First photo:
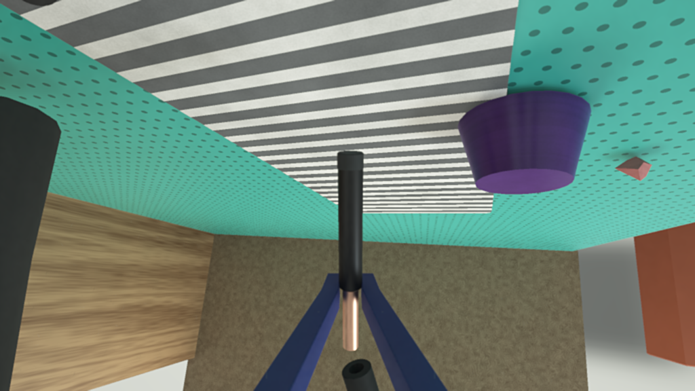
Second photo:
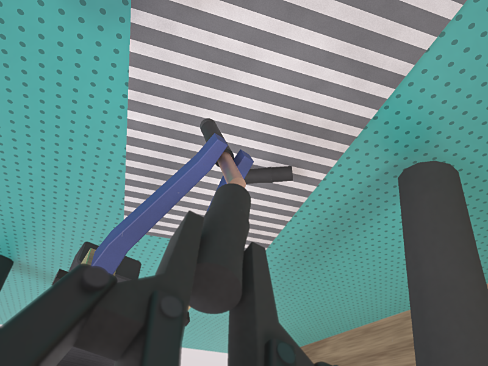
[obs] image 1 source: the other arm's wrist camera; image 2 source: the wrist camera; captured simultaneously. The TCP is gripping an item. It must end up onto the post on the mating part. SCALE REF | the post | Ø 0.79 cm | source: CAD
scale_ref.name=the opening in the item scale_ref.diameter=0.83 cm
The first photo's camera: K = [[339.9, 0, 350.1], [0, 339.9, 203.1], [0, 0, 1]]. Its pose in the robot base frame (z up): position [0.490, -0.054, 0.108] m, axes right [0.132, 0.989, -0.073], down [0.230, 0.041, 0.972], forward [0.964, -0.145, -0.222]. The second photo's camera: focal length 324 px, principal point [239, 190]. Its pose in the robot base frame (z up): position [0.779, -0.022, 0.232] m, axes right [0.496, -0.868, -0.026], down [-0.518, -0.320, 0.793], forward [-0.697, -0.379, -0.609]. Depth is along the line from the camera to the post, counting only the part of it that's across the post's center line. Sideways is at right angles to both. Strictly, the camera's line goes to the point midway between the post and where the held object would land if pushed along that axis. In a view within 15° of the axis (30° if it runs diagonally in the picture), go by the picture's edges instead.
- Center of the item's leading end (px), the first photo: [356, 368]
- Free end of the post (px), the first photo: [350, 345]
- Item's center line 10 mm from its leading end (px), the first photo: [361, 385]
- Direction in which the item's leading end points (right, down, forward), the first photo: [-0.28, -0.95, -0.13]
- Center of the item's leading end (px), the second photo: [232, 200]
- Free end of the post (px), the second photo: [237, 185]
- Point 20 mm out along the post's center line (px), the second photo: [247, 207]
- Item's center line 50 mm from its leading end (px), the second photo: [213, 276]
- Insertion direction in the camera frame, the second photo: [-0.22, -0.44, 0.87]
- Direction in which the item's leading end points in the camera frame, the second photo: [0.09, -0.40, 0.91]
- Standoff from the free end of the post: 1.09 cm
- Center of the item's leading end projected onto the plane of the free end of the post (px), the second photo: [227, 189]
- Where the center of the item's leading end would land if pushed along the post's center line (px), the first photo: [356, 350]

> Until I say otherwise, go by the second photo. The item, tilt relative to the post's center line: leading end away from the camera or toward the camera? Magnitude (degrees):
Away, 10°

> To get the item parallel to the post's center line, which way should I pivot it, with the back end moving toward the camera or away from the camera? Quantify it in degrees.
Away, 10°

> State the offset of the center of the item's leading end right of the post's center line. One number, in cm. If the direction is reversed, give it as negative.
-0.47

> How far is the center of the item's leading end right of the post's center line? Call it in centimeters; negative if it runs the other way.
-0.47

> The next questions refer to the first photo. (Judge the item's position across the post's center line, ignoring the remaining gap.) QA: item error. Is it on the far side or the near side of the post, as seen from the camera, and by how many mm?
Near side, 3.6 mm
